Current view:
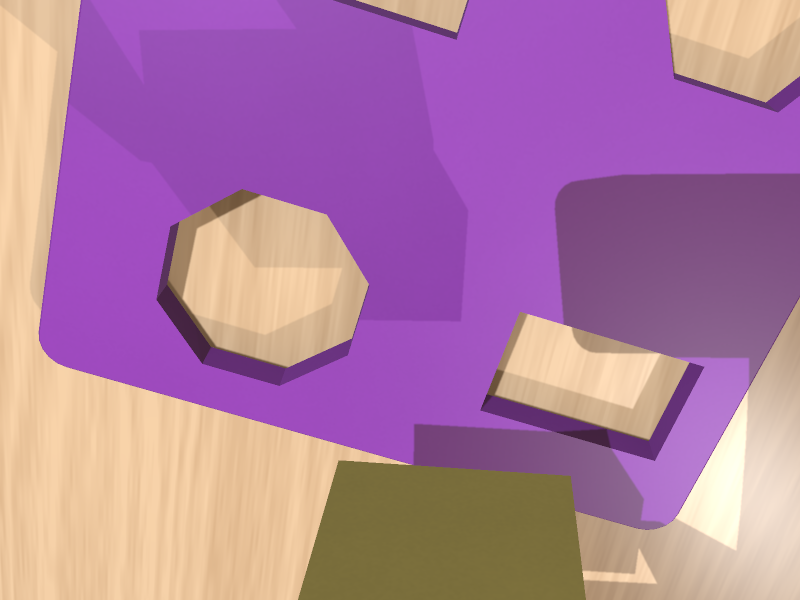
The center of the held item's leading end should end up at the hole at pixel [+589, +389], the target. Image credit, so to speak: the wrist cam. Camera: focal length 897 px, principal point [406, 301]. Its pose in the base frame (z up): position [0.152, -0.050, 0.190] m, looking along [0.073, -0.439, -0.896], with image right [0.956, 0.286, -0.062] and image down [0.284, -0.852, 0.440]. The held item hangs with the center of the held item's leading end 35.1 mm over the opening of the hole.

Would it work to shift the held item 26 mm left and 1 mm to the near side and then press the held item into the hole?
No. That move goes the wrong way. Swing the held item's tail end 2.6° to the far side, pivoting on its leading end. Turn it 16.0° clockwise, as seen from its tail end. Shift the held item 26 mm right and 1 mm to the near side. Then guide it straight in.
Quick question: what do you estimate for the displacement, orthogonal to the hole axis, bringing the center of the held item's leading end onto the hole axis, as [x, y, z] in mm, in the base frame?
[23.4, 11.5, 0.0]
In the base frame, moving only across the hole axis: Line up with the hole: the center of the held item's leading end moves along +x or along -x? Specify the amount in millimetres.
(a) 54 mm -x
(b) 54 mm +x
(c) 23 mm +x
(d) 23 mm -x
c
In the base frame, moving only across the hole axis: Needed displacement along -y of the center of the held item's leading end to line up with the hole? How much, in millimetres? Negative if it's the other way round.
-12
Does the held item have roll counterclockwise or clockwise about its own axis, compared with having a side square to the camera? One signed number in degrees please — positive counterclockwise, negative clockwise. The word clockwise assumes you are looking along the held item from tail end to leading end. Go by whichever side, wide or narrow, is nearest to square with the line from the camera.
1.8
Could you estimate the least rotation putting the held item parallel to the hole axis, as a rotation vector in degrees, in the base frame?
[2, 3, 0]
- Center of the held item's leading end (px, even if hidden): [451, 523]
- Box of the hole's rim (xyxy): [480, 311, 704, 460]
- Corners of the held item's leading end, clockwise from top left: [343, 461], [565, 476], [554, 583], [345, 567]
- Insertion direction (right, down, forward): [0.06, -0.44, 0.90]
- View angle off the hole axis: 32.5°
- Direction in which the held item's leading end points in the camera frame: [0.10, -0.40, 0.91]
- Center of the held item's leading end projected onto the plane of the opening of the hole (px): [454, 403]
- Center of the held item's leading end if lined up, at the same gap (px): [617, 508]
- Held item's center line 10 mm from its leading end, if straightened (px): [450, 568]
